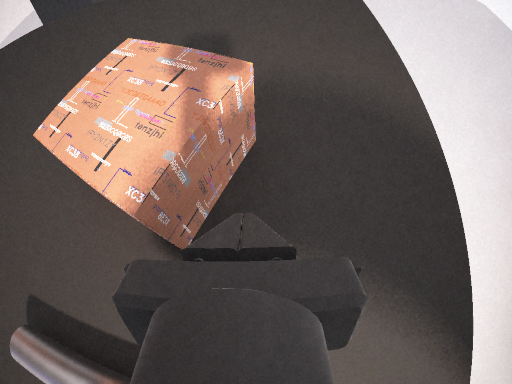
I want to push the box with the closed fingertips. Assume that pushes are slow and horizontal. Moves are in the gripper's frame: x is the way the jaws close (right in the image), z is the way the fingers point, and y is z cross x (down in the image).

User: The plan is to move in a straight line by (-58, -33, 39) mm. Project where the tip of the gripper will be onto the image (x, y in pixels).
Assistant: (170, 158)

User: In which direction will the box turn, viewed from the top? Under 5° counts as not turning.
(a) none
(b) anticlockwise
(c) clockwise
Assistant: a
